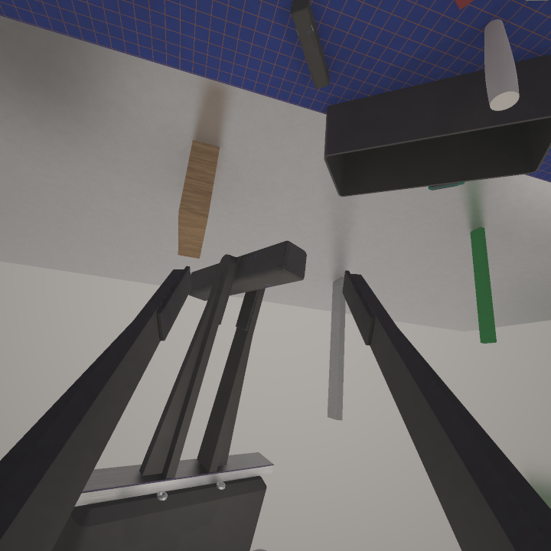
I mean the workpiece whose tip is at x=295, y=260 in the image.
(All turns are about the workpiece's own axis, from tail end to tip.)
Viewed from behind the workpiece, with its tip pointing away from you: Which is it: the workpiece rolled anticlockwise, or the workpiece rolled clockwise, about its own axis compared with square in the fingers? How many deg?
4.6 degrees anticlockwise
